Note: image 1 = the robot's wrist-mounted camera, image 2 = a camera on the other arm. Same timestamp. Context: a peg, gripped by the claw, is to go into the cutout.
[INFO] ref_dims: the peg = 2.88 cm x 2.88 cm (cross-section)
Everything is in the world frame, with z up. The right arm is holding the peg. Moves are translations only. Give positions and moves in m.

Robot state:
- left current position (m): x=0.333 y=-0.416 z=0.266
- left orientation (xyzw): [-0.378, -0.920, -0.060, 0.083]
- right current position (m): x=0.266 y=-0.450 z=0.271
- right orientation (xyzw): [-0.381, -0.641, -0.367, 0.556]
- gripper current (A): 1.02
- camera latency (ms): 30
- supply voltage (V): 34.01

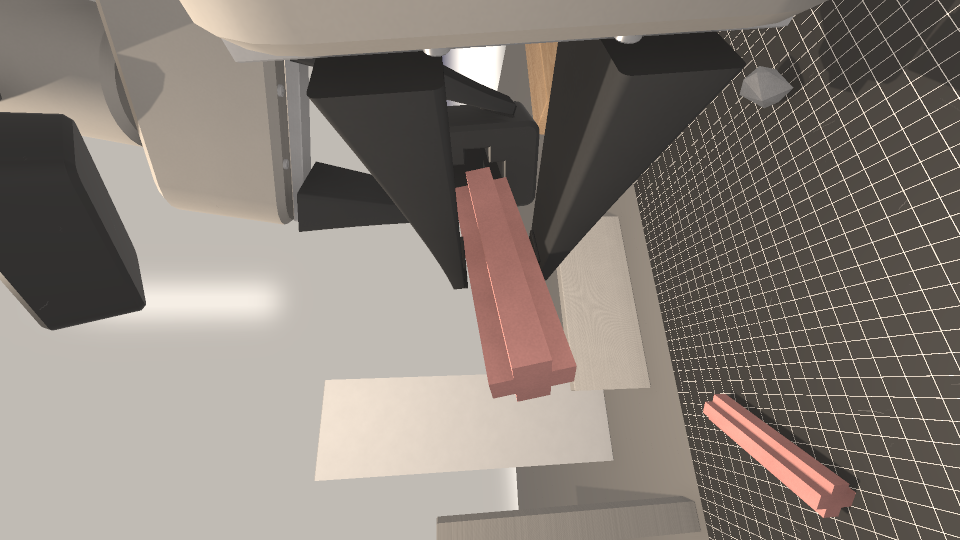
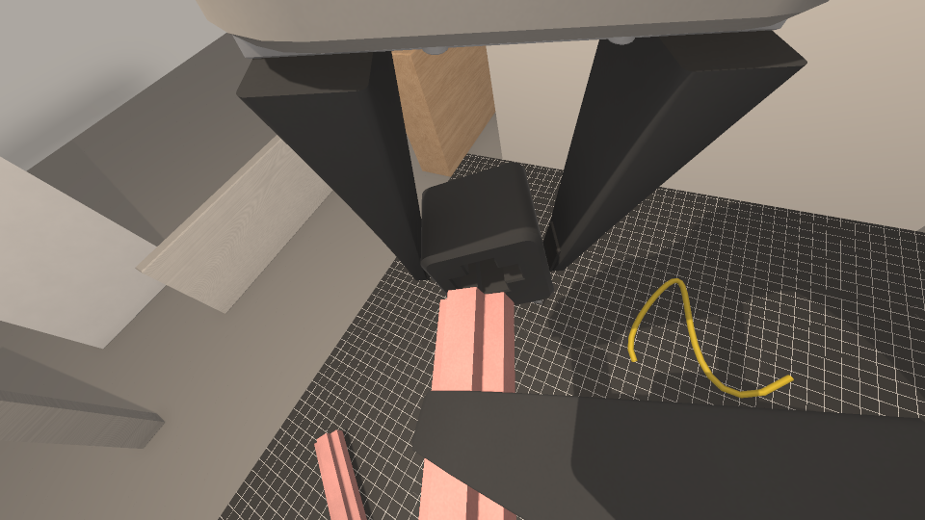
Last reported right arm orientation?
[-0.381, -0.641, -0.367, 0.556]
